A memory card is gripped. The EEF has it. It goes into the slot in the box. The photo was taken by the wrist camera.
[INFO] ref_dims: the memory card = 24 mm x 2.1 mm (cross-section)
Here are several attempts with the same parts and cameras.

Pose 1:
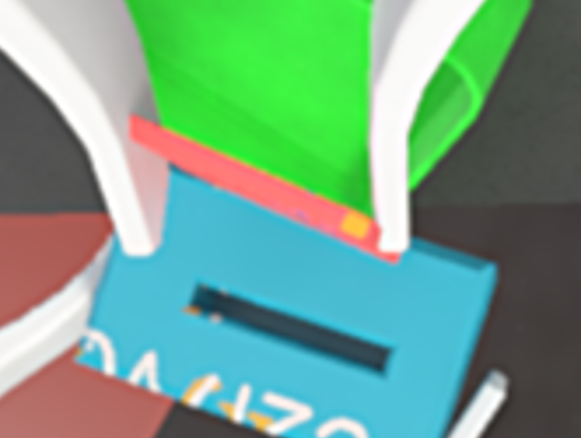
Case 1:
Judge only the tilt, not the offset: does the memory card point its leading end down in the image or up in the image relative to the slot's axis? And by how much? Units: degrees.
0°
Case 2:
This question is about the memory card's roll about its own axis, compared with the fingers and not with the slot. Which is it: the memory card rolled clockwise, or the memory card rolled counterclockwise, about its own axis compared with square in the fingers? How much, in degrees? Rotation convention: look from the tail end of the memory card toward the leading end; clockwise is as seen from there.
Clockwise, 25°
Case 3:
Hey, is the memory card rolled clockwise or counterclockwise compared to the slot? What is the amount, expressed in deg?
Clockwise, 6°
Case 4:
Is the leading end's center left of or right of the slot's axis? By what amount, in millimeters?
Right, 3 mm
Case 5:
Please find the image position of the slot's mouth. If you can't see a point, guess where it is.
(287, 327)

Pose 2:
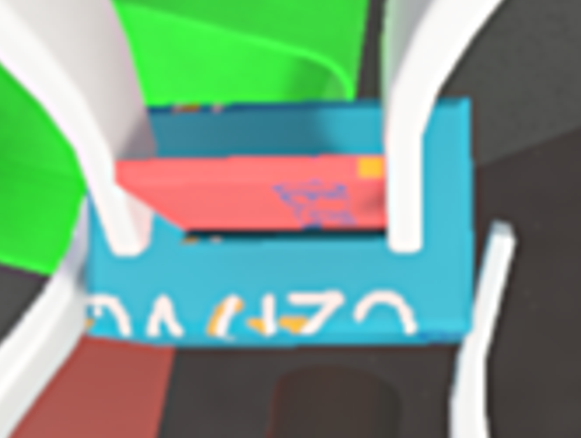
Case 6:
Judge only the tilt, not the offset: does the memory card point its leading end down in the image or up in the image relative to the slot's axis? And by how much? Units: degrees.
0°
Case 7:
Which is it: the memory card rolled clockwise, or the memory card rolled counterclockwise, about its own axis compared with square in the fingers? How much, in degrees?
0°
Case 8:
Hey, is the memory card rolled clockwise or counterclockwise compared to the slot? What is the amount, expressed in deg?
0°
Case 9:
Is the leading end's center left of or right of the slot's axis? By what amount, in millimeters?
0 mm
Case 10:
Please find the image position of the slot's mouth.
(290, 222)

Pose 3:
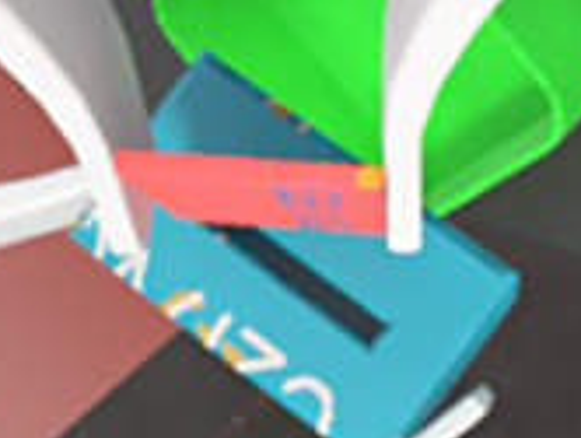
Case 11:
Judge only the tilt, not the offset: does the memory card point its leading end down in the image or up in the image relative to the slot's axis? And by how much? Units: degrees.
0°
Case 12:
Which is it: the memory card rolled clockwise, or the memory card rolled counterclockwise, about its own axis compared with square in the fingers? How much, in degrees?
Clockwise, 5°
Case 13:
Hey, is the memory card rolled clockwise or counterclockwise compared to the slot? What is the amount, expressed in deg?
Counterclockwise, 32°
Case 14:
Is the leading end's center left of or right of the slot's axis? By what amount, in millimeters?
0 mm
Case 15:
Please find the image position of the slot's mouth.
(289, 268)

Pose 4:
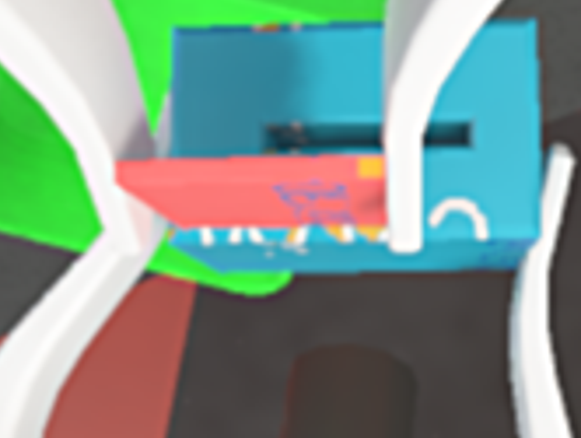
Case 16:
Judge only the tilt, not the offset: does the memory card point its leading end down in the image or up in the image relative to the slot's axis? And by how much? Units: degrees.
0°
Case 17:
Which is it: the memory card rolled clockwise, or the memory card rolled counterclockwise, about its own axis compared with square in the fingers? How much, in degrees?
0°
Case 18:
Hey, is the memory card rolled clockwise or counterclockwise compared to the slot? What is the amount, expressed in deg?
0°
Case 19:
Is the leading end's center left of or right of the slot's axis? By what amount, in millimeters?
Left, 9 mm
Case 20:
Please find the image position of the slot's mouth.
(367, 134)

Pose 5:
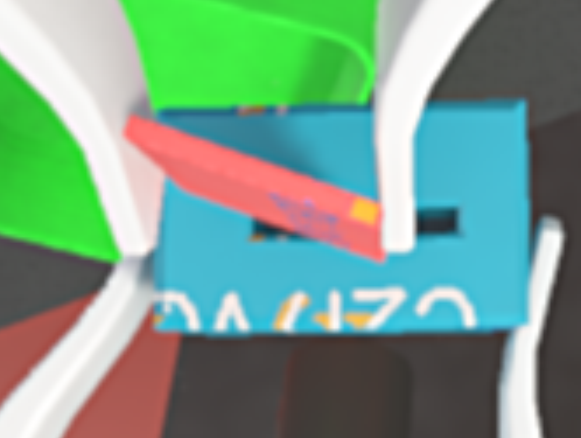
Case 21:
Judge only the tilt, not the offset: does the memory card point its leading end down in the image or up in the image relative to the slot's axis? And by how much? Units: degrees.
Down, 2°
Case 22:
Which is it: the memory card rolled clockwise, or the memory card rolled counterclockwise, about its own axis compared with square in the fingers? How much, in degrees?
Clockwise, 21°
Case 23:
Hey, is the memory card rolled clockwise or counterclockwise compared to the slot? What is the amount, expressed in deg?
Clockwise, 21°
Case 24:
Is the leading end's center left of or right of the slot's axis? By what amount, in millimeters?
Left, 7 mm
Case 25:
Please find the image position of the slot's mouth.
(354, 221)

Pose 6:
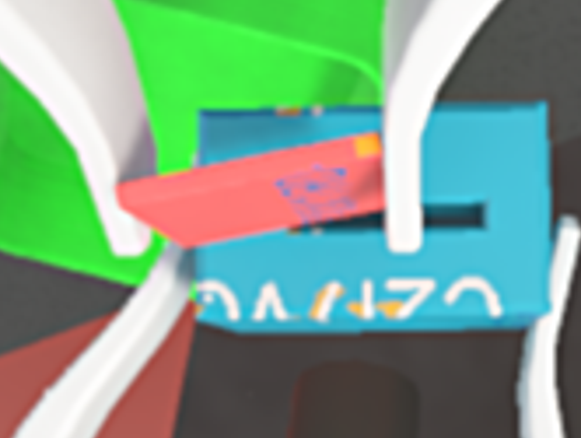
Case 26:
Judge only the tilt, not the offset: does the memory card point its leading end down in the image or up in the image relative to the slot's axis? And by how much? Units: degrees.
0°
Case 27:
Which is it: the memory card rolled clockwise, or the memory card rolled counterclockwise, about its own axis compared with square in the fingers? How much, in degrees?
Counterclockwise, 10°
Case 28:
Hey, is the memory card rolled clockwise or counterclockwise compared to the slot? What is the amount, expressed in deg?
Counterclockwise, 10°
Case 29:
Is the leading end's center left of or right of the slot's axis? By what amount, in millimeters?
Left, 11 mm
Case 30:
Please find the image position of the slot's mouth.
(386, 215)

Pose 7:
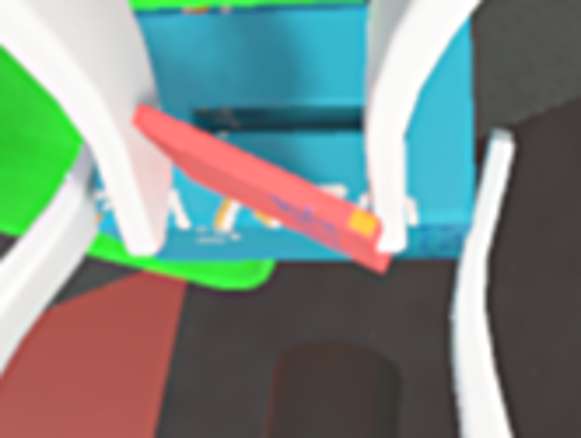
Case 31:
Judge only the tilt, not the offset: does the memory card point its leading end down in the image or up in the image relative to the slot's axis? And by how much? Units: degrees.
0°
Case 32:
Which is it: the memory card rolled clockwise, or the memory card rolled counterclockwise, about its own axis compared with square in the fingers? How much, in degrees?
Clockwise, 26°
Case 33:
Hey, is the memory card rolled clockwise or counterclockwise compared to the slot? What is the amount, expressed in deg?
Clockwise, 26°
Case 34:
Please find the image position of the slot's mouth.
(295, 117)

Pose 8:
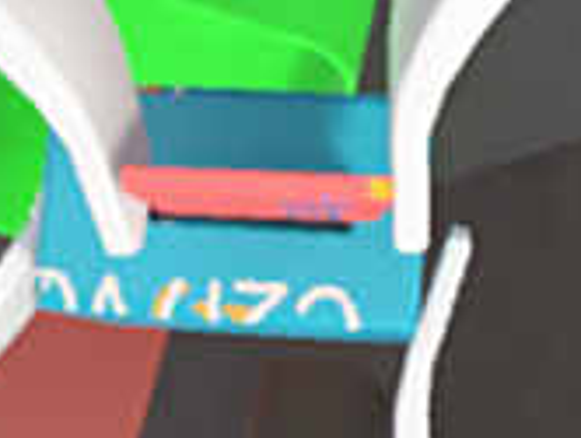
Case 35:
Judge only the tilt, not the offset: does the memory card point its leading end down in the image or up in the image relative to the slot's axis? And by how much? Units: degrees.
Up, 4°
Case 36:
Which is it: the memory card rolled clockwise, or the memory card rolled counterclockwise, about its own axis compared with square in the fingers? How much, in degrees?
Clockwise, 3°
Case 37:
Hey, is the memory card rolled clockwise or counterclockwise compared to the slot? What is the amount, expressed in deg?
Counterclockwise, 1°
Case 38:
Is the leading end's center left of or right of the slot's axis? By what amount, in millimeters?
Right, 4 mm
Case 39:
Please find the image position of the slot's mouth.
(241, 210)
